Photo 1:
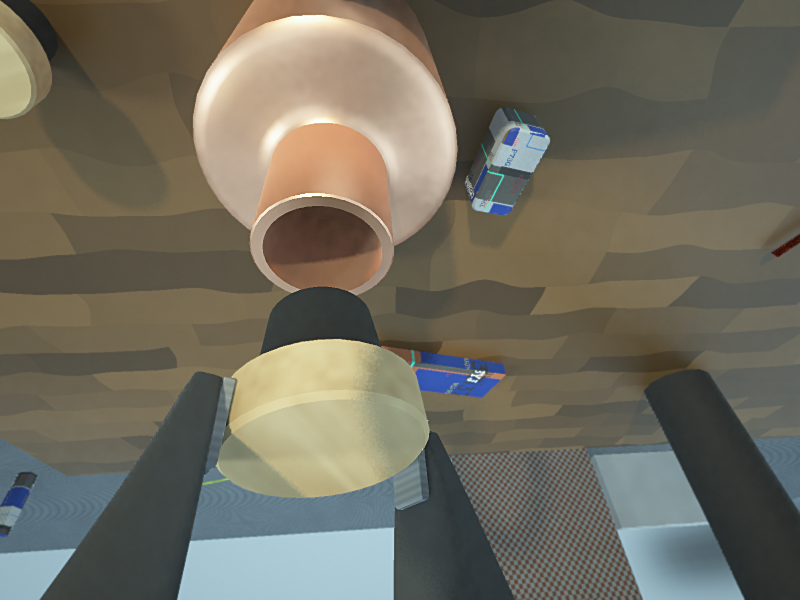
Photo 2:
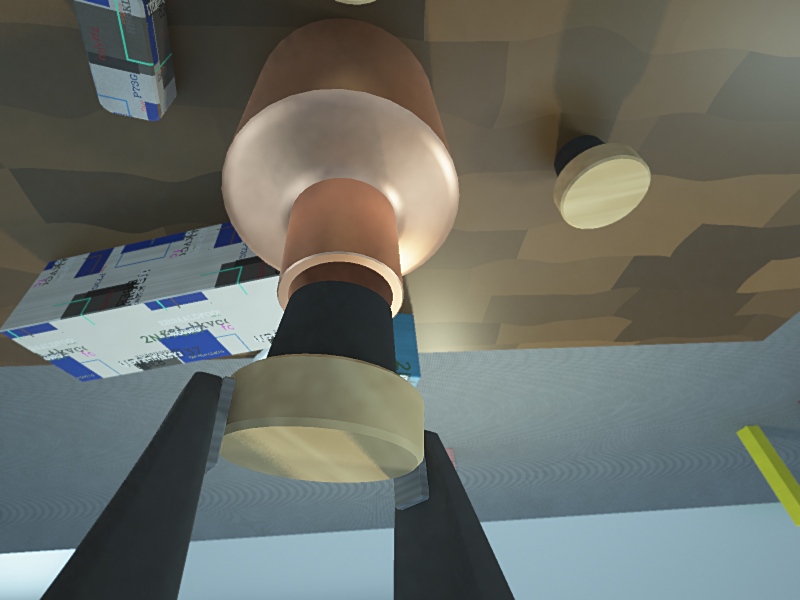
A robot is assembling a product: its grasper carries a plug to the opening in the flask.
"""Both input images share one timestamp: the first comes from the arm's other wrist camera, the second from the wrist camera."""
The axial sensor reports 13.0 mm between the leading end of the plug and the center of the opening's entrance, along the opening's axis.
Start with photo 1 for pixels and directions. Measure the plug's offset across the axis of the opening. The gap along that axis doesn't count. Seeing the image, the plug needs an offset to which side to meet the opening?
The left
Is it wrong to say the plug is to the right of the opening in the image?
No
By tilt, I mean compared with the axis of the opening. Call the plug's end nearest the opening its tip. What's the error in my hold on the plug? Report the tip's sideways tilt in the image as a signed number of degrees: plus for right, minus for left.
-5°
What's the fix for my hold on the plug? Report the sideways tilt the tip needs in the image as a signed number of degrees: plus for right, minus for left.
5°
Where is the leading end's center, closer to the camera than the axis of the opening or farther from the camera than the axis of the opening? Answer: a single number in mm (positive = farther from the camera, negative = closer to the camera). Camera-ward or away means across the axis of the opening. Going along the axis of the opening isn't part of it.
10.0
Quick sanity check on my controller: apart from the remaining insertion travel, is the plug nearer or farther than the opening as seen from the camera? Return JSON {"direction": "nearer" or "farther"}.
{"direction": "farther"}
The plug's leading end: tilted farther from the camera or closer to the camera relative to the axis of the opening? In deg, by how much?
Farther, 6 degrees
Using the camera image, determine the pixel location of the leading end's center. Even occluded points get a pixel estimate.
[321, 324]
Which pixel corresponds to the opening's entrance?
[323, 254]
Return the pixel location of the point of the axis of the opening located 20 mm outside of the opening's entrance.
[318, 321]
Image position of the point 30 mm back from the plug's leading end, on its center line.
[326, 446]
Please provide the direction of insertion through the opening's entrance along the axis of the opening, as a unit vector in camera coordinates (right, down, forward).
[-0.07, -0.75, 0.66]
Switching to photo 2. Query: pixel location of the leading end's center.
[340, 313]
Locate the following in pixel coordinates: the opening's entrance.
[341, 299]
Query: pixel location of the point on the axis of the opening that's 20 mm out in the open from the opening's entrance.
[339, 363]
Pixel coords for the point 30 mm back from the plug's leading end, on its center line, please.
[320, 449]
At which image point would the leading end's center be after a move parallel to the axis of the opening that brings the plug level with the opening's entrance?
[342, 272]
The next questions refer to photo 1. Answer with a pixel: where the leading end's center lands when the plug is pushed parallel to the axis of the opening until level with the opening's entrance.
[324, 283]
